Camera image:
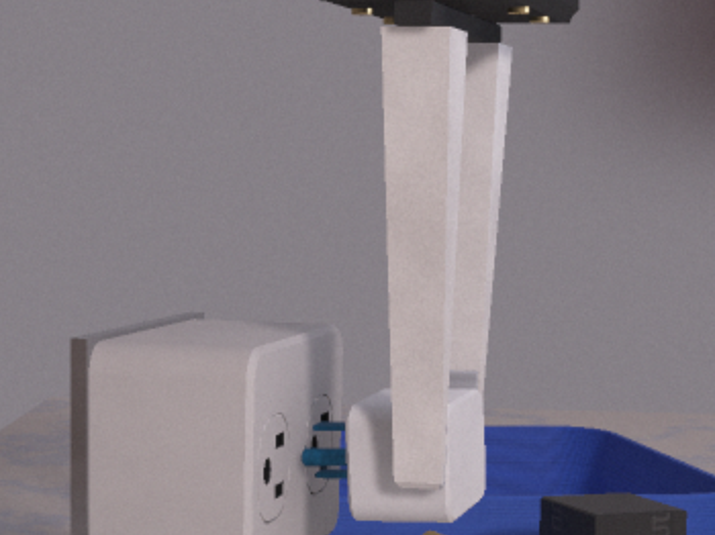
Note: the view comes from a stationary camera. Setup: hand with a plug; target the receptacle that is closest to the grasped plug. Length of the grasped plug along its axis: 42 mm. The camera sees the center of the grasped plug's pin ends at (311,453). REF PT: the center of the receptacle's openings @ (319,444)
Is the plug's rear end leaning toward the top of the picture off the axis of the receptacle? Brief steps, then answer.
Tip at (311,453)
30 mm back along its center line: (420,453)
If it were straight, that would be at (422,459)
The difference has a component of 5.7 px toward the top of the picture
At about 3.86 px/mm, that's 5.7 / 3.86 = 1.5 mm
Its rear end leans asin(1.5 / 30) = 3° that way, so its tip points toward the bottom of the picture
Answer: Yes
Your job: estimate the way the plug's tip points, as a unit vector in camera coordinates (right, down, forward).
[-0.93, -0.02, 0.36]
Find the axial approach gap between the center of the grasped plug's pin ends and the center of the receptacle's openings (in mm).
1.7 mm
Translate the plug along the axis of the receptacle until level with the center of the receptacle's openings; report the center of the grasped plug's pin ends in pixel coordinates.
(304,452)
